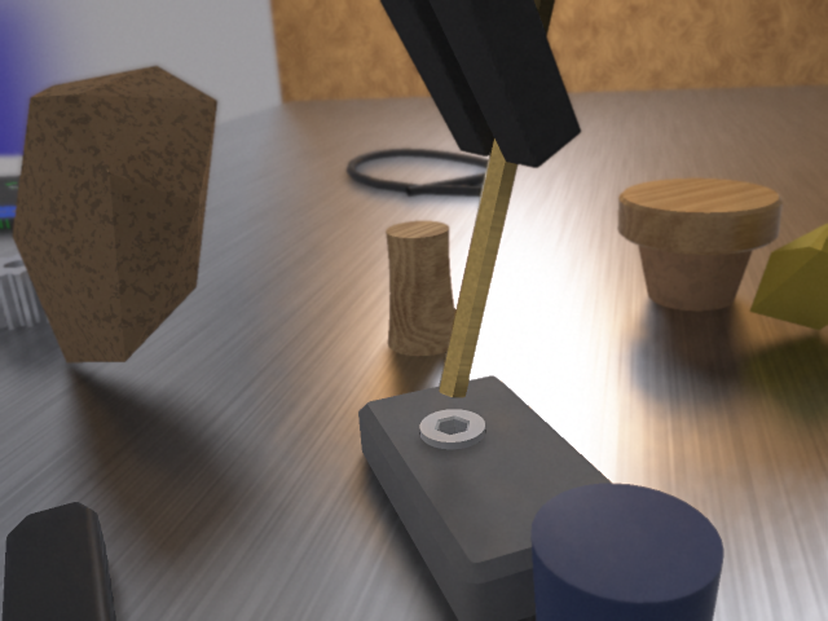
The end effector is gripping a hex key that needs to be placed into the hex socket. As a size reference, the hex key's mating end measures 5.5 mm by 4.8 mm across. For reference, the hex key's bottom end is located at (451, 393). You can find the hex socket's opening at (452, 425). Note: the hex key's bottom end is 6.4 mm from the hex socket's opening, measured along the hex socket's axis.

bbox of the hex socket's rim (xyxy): [437, 417, 467, 433]
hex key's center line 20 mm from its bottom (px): (475, 284)
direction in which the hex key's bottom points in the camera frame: [-0.20, 0.96, 0.20]
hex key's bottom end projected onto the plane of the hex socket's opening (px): (453, 424)
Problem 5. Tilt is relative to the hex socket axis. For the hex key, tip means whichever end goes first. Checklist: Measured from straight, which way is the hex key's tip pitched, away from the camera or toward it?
The tip is pitched 10° toward the camera.
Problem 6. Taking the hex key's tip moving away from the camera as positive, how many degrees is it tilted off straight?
-10°
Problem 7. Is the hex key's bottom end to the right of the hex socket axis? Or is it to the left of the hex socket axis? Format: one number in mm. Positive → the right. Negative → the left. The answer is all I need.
0
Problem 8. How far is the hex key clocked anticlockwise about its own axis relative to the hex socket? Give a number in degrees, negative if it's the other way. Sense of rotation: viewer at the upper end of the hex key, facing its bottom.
9
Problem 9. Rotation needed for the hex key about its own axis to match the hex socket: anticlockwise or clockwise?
clockwise
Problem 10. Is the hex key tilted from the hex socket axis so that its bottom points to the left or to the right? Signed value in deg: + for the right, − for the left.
-15
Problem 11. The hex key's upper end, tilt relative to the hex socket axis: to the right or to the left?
right
